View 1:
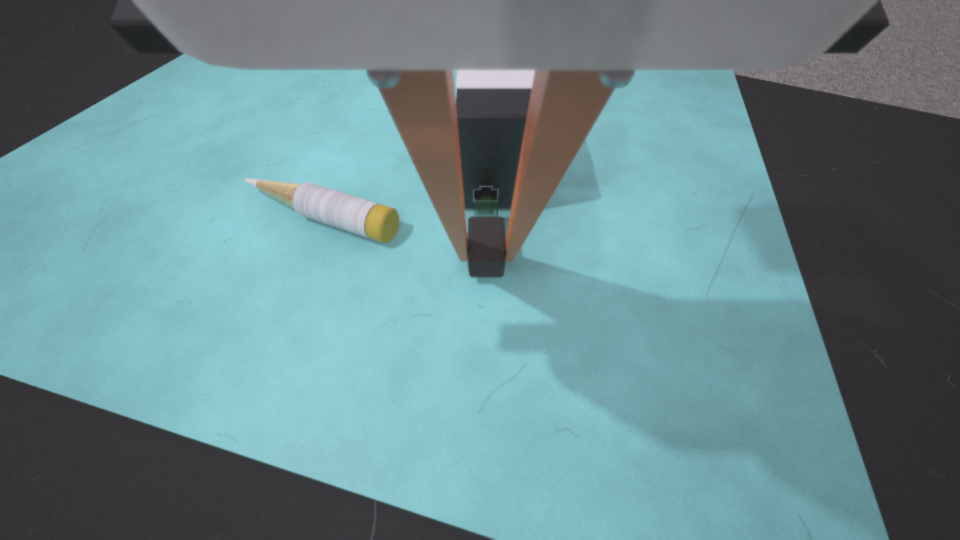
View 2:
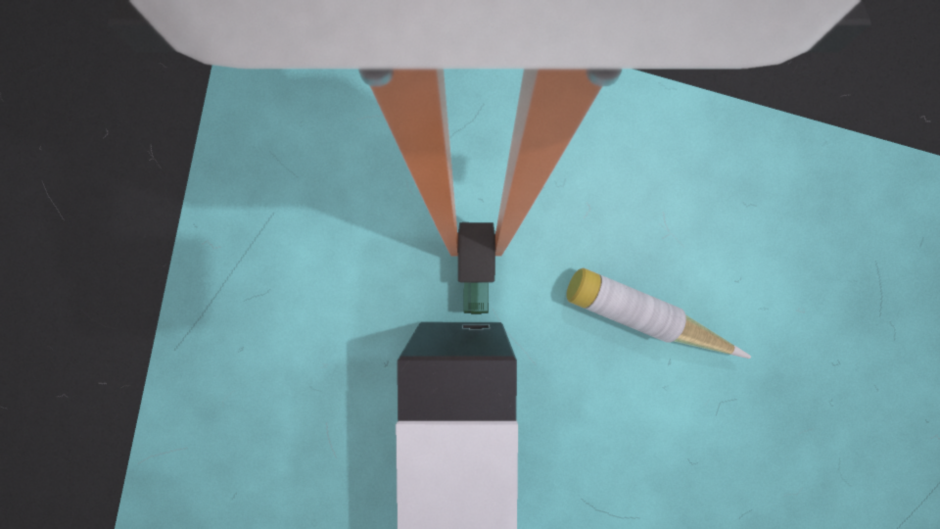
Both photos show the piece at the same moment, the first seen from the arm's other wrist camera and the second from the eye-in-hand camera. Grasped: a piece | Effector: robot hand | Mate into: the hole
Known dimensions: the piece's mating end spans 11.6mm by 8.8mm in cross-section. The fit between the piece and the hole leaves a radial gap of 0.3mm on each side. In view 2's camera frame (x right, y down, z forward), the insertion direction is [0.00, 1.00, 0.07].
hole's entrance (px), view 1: [485, 195]
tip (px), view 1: [485, 204]
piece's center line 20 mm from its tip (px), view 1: [486, 232]
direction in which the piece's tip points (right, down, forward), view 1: [0.00, -0.80, 0.61]
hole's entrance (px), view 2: [476, 326]
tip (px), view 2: [476, 312]
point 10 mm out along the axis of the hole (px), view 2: [476, 305]
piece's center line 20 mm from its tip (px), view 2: [476, 270]
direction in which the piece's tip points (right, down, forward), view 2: [0.00, 1.00, 0.07]
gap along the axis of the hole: 7 mm
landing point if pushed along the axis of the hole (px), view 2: [476, 326]
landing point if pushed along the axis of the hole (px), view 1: [485, 195]

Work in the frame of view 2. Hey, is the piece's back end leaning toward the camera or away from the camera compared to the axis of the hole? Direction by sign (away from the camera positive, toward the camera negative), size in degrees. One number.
0

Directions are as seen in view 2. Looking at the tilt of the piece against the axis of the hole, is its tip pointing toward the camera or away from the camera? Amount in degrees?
0 degrees

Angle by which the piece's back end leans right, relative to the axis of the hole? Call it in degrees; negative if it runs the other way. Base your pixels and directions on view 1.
0
